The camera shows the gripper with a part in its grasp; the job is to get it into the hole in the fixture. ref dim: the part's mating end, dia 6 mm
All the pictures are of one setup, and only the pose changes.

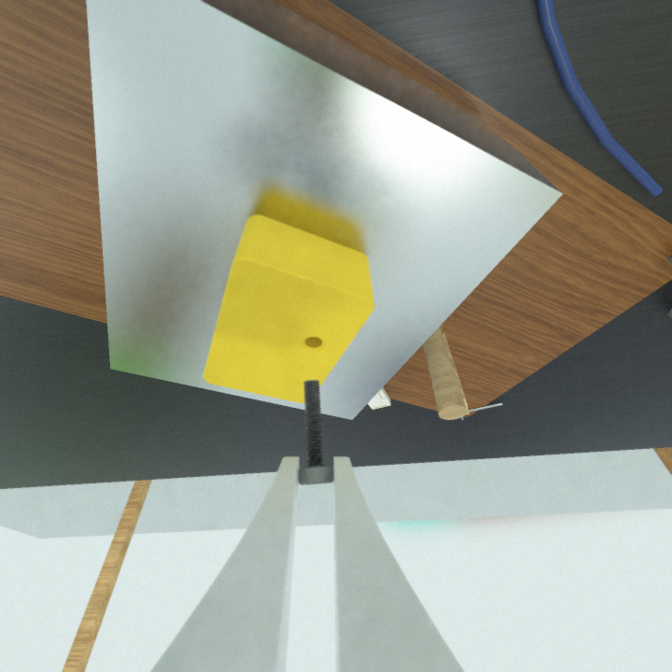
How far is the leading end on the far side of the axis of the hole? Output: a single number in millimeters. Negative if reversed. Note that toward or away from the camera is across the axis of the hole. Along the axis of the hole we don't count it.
-5
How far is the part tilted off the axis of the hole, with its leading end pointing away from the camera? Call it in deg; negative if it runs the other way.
-20
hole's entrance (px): (313, 344)
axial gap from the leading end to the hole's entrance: 22 mm

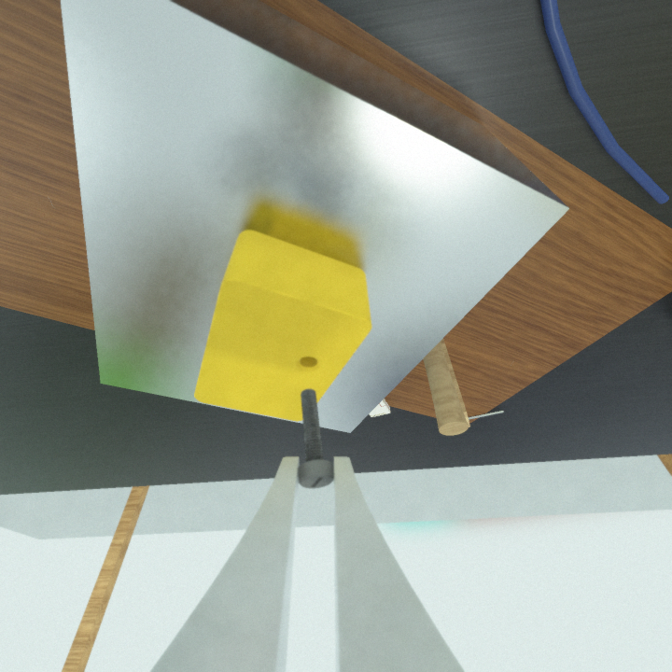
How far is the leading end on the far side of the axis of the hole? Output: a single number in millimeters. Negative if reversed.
+4
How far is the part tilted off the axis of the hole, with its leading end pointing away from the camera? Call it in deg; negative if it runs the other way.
+1
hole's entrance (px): (308, 364)
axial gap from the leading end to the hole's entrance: 11 mm

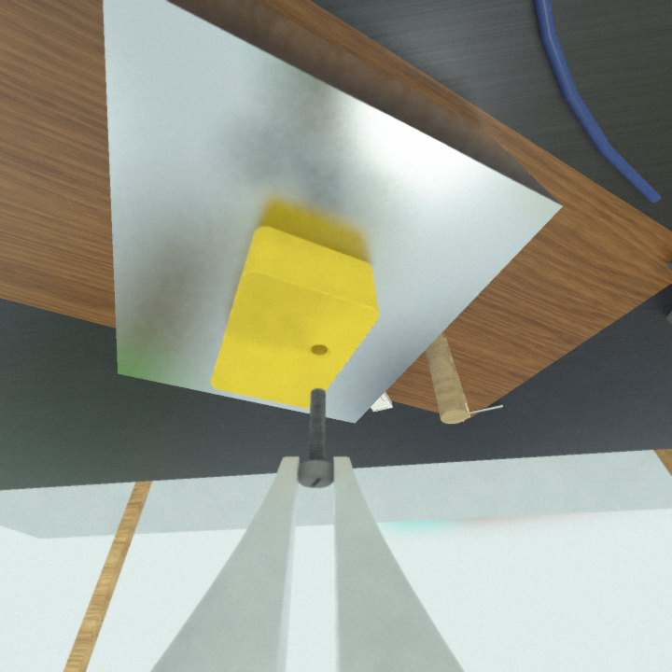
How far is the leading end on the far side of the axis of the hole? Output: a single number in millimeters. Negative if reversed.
0
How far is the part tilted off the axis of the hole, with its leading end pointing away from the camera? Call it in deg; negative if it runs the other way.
0
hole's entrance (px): (319, 352)
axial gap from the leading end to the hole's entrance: 20 mm

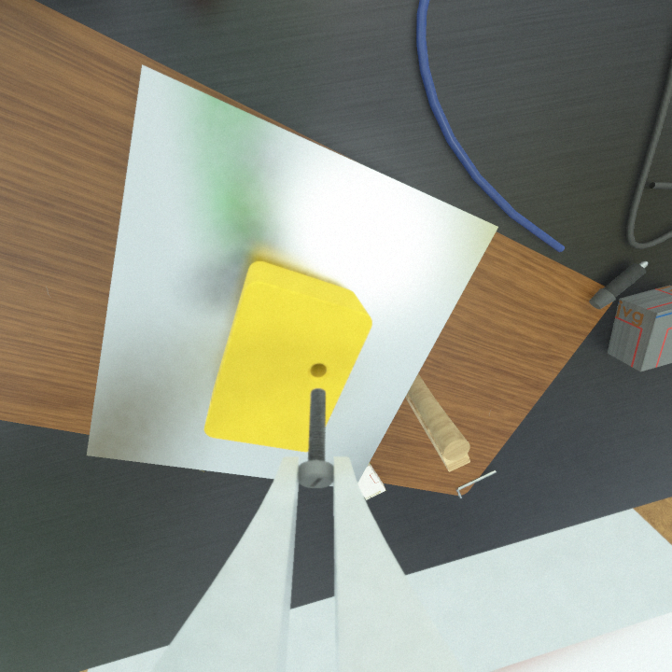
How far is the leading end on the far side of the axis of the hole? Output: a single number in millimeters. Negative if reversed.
-2
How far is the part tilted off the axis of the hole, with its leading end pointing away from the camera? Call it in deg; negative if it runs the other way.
-18
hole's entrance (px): (319, 372)
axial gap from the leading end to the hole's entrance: 16 mm
